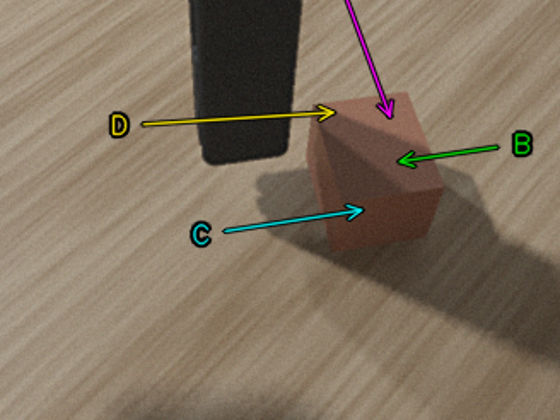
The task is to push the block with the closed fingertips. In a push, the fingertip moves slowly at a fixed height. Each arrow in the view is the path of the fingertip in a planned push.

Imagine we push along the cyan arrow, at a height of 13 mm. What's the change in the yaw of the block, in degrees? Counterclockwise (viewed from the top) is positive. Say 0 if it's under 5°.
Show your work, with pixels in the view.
The push goes from (224, 231) to (361, 210).
In the view, it goes mostly right.
The center of mass is at (369, 171). Projected to the push's height, it's at (371, 164).
The push's line passes below the center of mass.
Pushing right, below the center of mass, turns it counterclockwise.
Answer: 32
